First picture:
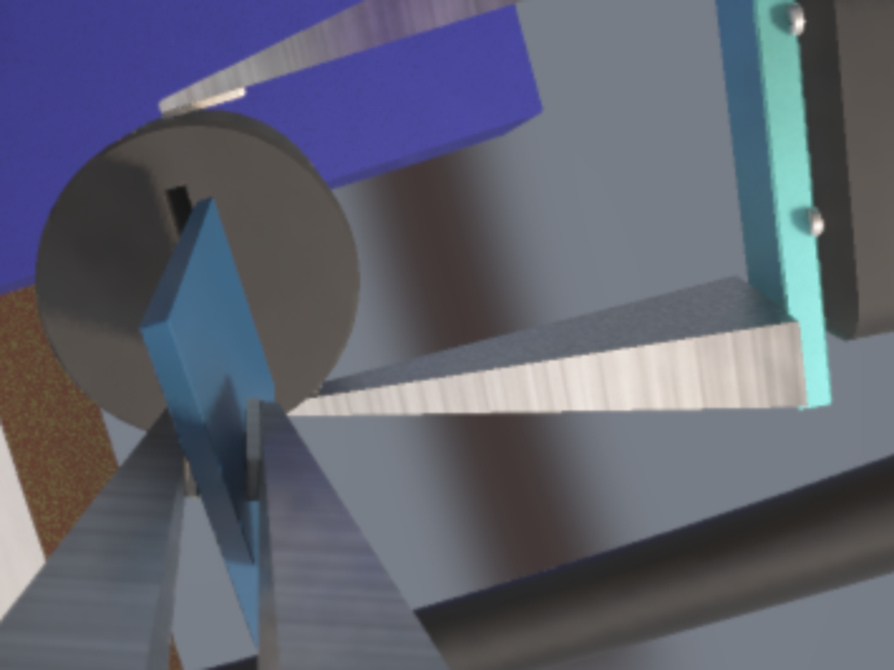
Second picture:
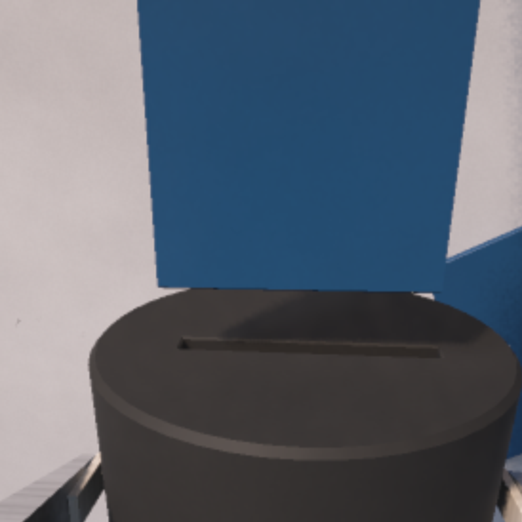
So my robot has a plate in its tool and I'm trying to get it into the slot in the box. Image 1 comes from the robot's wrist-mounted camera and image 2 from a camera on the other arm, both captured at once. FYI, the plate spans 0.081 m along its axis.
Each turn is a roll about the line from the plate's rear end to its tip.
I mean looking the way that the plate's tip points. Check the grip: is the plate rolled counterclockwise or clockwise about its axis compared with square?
counterclockwise
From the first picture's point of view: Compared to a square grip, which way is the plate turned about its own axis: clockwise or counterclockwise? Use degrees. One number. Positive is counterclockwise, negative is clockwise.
+21
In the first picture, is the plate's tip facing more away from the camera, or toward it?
away
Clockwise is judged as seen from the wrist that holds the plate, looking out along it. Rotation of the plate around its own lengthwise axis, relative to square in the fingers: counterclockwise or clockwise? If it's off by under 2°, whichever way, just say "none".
counterclockwise
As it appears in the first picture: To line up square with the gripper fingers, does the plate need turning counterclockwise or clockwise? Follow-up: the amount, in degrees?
21° clockwise
